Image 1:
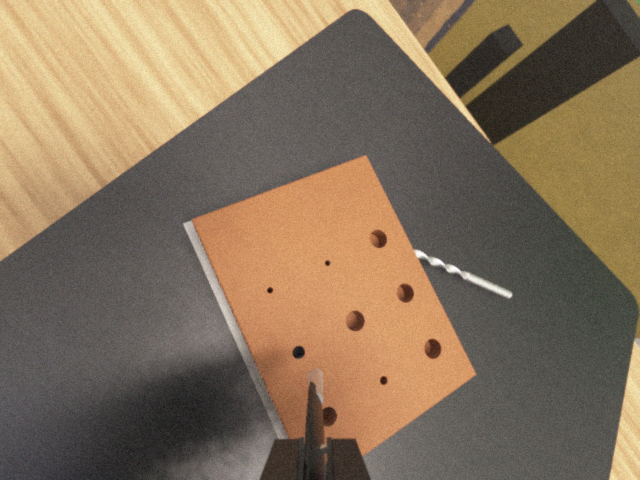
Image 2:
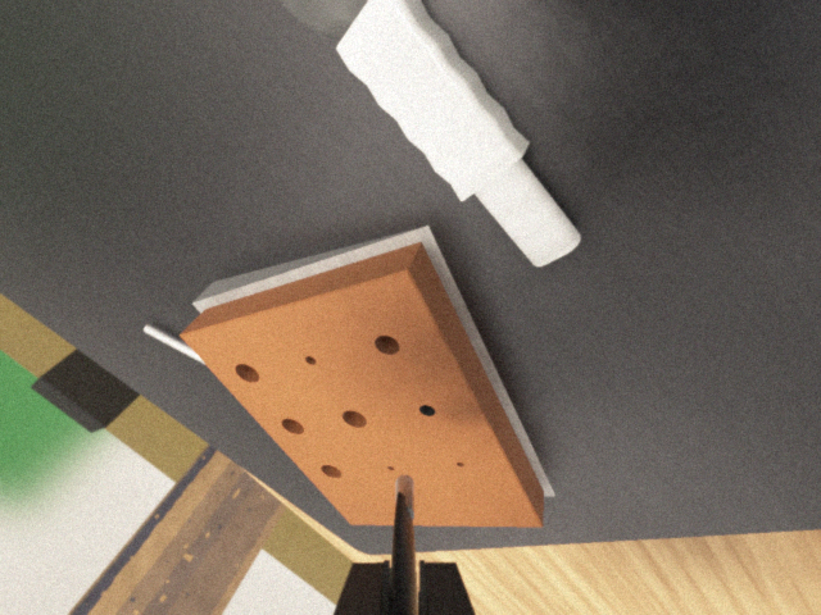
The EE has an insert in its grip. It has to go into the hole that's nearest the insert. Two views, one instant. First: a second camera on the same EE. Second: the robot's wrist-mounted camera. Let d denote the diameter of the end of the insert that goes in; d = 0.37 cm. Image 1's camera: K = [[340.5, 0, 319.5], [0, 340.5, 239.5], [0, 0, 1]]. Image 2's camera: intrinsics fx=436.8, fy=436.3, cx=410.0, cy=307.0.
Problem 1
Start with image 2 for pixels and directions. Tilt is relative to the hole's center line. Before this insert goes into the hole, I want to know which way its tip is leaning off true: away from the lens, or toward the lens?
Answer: Away from the lens
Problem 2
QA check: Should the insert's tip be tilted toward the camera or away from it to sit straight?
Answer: The tip should be tilted 28° toward the camera.
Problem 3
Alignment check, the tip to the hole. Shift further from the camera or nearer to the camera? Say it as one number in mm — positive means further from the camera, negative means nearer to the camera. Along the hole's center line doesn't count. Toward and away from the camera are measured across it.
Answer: 3.4
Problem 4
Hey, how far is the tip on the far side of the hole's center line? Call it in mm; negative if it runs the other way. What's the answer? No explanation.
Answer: -3.4
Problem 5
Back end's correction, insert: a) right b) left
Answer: b
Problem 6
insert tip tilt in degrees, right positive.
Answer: -9
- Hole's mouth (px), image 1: [298, 352]
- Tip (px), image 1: [315, 374]
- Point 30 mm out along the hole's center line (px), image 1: [323, 364]
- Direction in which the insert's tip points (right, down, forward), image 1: [-0.01, -0.22, 0.98]
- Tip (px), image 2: [404, 481]
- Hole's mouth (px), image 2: [427, 410]
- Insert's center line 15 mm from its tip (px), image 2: [404, 533]
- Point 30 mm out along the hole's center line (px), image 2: [395, 526]
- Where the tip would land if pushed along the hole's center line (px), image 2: [427, 401]
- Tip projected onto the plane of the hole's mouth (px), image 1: [298, 363]
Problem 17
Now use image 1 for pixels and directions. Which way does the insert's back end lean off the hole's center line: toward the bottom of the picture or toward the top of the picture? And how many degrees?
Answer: 25° down
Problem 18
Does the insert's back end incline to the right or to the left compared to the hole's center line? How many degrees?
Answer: 13° left
